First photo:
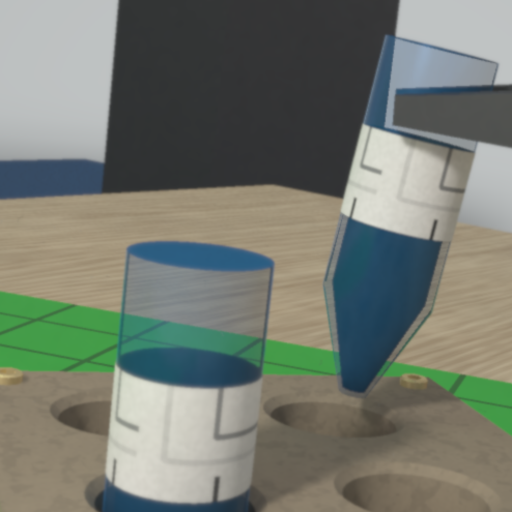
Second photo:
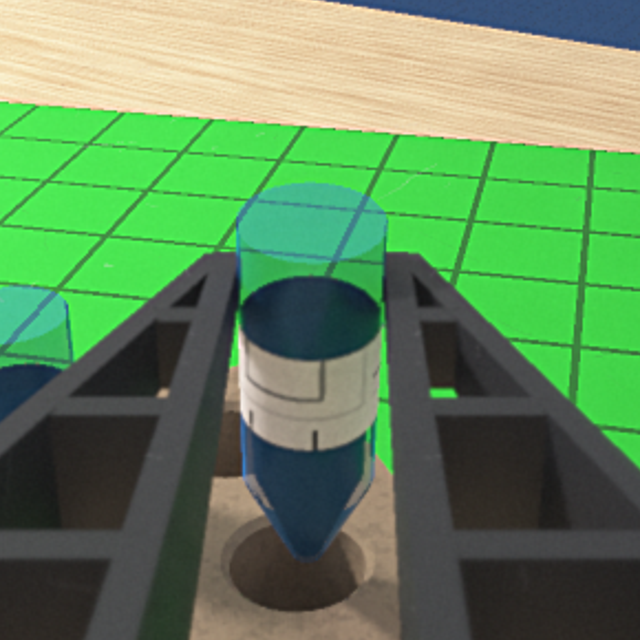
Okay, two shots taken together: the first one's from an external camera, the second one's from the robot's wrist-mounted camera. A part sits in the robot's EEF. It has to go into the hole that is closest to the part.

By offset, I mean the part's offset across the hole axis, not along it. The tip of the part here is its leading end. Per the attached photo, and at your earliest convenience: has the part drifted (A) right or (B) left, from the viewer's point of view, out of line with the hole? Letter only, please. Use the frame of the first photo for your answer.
A

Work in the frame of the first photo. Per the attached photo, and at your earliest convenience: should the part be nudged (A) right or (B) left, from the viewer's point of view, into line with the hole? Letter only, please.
B

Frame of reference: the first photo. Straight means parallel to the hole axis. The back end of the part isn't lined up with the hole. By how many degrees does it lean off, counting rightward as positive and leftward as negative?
+7°

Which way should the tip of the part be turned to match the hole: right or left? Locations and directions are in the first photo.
Right

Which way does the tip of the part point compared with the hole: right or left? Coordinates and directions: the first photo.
Left

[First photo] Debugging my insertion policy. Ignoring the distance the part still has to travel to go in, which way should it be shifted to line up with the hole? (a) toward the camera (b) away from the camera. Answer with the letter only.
a
